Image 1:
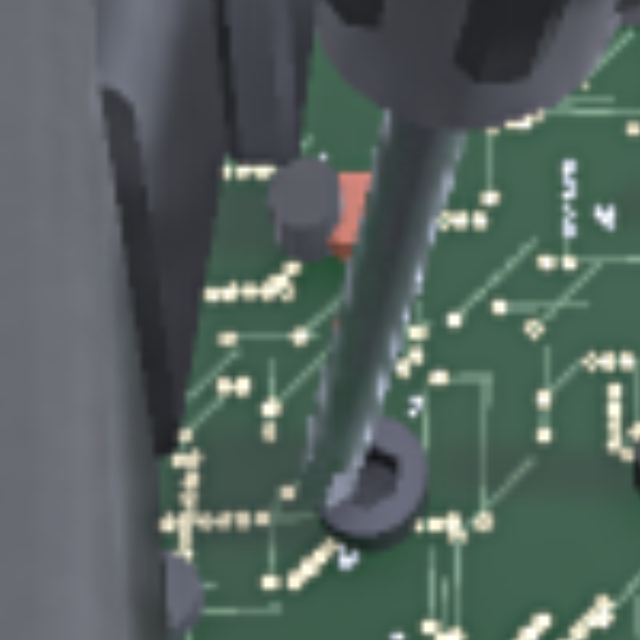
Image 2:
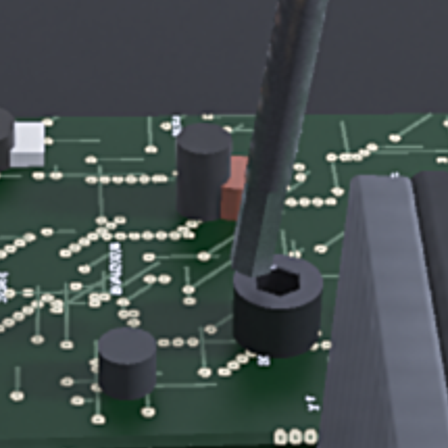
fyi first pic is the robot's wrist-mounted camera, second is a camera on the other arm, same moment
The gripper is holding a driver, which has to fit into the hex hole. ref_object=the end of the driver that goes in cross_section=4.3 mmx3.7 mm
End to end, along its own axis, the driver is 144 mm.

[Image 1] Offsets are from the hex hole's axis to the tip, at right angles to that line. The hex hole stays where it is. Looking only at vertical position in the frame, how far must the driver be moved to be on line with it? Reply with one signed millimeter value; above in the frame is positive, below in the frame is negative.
+1.1 mm
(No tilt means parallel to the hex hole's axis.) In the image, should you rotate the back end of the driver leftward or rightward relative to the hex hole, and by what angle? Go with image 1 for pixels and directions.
Leftward, 8°
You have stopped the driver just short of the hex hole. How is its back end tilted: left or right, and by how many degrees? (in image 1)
Right, 8°
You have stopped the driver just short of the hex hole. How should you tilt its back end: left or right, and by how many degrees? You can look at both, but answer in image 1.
Left, 8°
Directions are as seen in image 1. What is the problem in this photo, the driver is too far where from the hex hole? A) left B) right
A
